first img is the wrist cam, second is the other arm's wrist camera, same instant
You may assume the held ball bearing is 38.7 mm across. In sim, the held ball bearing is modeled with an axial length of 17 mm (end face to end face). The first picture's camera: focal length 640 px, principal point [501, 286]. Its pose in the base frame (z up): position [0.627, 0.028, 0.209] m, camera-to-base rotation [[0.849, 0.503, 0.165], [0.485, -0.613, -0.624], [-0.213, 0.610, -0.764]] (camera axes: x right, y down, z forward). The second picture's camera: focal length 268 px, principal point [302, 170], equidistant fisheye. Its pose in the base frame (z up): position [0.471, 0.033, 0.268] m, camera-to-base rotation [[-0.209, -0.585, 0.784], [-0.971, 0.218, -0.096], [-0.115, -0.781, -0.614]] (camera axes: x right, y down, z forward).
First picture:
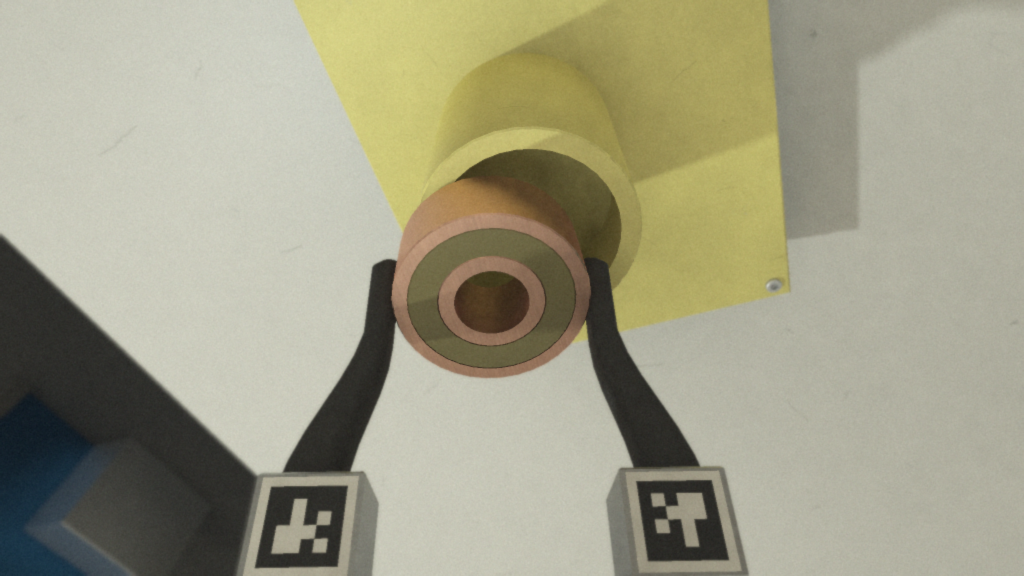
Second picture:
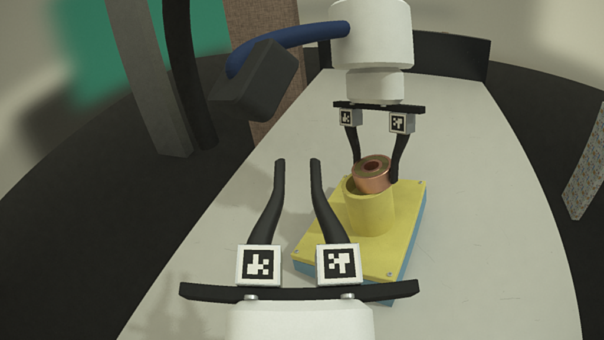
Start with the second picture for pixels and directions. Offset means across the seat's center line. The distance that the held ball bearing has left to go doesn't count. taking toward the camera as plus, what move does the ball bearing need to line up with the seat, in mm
-2 mm

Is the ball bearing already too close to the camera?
Yes

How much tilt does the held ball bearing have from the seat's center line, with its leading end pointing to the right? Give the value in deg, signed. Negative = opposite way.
4
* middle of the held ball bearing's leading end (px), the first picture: [489, 259]
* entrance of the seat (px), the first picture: [528, 236]
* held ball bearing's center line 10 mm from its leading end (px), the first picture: [490, 283]
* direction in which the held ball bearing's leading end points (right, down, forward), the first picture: [-0.04, -0.54, 0.84]
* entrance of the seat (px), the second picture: [365, 182]
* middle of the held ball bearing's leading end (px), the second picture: [375, 180]
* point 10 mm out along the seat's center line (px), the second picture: [363, 173]
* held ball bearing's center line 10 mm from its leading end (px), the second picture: [373, 171]
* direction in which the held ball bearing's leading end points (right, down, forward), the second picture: [0.35, 0.80, 0.48]
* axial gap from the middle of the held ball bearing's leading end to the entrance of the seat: 1 mm
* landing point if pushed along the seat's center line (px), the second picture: [375, 181]
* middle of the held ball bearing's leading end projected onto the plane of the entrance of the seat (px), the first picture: [489, 255]

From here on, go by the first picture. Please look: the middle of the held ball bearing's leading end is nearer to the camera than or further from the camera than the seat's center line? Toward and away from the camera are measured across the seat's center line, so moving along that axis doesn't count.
further

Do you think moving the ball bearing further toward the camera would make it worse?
No
